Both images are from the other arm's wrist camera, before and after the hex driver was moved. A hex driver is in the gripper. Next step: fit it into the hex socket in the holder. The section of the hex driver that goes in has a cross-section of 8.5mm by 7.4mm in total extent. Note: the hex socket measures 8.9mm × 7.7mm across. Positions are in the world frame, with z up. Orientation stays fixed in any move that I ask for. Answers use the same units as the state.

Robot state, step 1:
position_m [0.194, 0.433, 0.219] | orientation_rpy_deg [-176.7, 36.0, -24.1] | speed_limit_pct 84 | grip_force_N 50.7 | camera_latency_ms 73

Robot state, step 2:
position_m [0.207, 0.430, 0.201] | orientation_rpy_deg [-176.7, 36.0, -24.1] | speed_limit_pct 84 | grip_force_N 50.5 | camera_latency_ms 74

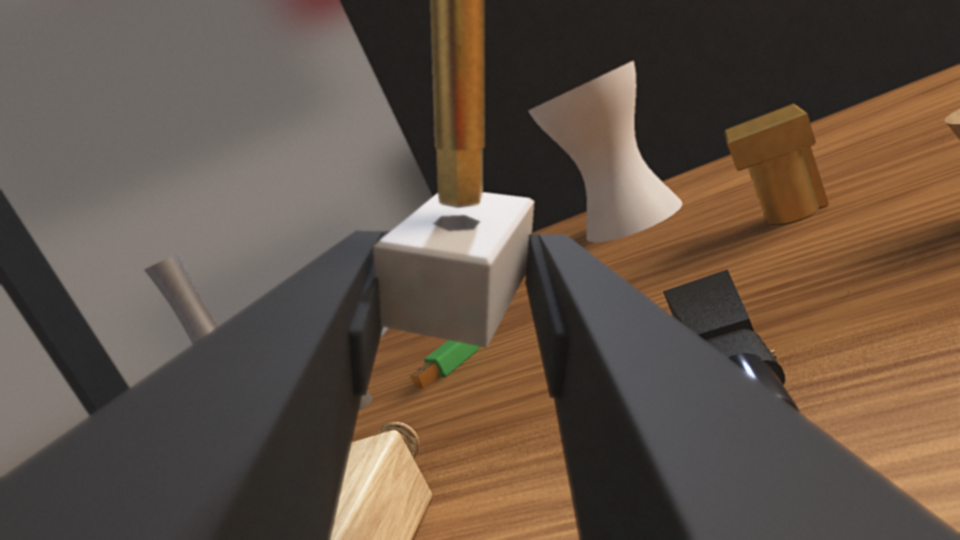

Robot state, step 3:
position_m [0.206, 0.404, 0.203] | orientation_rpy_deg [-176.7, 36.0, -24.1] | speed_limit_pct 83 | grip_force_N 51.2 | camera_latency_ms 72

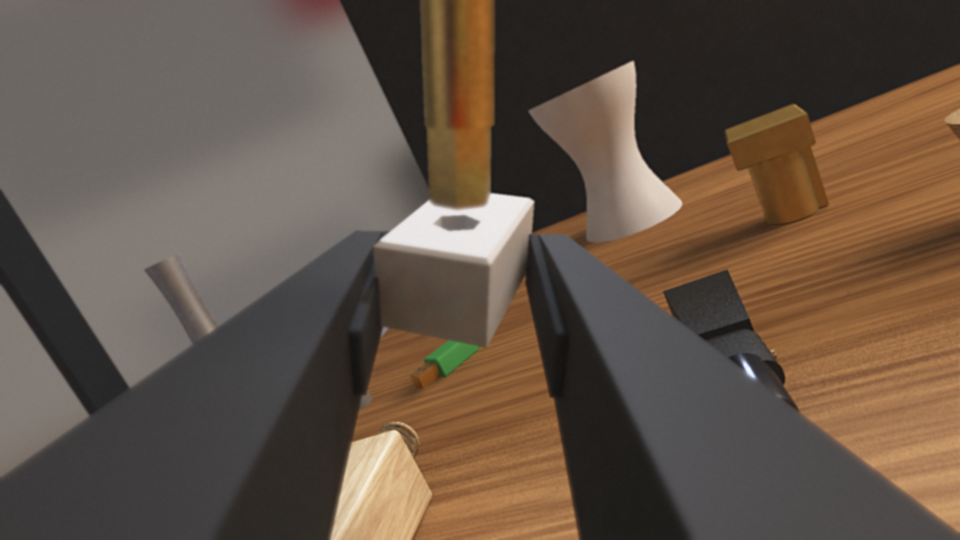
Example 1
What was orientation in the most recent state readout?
[-176.7, 36.0, -24.1]
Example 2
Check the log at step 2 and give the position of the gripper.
[0.207, 0.430, 0.201]
